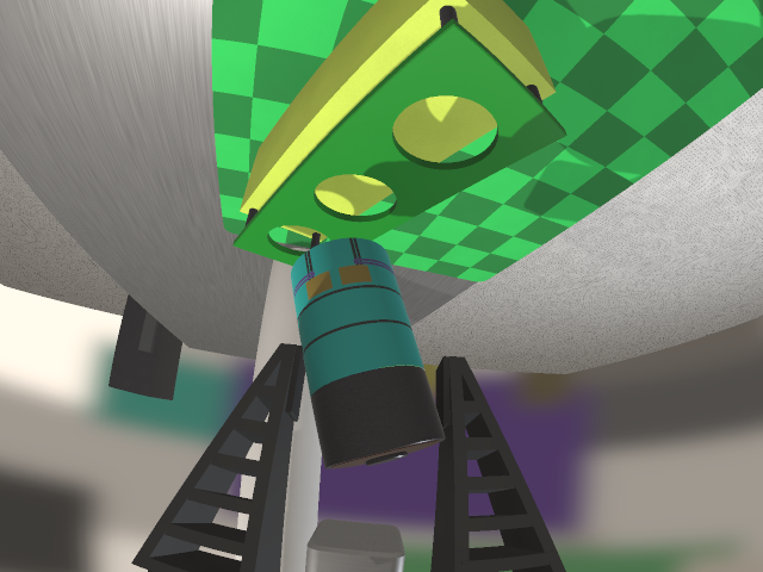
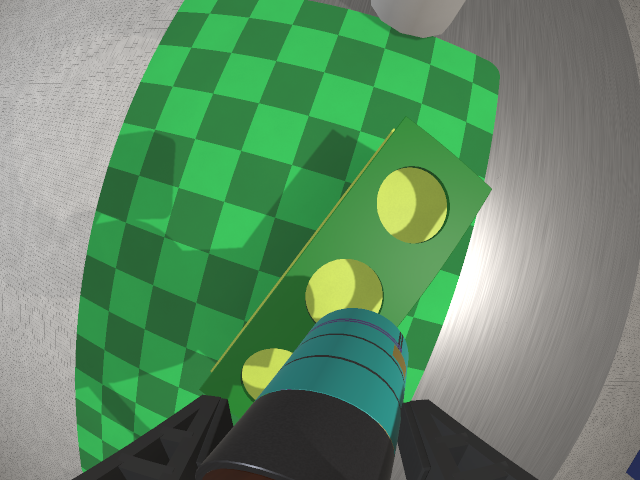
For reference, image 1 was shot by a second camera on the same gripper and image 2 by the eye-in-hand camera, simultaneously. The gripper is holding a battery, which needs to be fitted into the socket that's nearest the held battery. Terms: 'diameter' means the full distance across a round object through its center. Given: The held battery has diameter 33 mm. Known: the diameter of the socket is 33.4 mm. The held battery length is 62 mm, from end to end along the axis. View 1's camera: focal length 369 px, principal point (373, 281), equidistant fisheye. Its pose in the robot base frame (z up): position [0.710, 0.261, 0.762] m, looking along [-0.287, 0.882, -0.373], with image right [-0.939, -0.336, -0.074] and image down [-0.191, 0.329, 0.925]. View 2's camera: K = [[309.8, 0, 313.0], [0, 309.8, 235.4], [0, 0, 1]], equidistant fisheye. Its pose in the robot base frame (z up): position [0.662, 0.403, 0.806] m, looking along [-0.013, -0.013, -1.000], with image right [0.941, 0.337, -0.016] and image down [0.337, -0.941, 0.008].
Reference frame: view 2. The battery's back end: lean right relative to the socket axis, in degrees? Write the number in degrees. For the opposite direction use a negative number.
-20
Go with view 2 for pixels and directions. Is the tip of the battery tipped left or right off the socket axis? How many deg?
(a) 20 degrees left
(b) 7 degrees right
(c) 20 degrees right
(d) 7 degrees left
c
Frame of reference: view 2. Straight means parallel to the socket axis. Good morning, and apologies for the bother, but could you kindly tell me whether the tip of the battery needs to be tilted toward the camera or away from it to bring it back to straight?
Away
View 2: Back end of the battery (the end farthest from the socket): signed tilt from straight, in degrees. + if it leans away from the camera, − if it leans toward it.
3°
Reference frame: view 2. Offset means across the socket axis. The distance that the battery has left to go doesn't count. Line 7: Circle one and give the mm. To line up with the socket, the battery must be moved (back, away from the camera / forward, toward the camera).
Forward, toward the camera, 11 mm
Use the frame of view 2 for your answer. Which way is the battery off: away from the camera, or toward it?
away
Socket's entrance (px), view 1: (354, 200)
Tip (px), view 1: (340, 269)
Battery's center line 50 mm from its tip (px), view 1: (376, 418)
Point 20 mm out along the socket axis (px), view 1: (349, 244)
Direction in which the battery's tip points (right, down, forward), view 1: [-0.24, -0.83, 0.51]
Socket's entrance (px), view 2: (345, 298)
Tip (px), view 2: (356, 354)
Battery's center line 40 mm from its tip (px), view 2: (317, 445)
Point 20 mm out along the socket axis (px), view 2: (349, 309)
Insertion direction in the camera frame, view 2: [0.02, -0.01, 1.00]
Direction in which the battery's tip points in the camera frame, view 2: [0.32, -0.17, 0.93]
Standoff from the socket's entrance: 35 mm
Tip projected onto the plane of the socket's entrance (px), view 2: (346, 323)
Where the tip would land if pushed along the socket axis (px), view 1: (351, 183)
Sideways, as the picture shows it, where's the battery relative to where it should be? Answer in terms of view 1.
Too far left
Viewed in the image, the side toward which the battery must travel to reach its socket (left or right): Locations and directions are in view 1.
Right
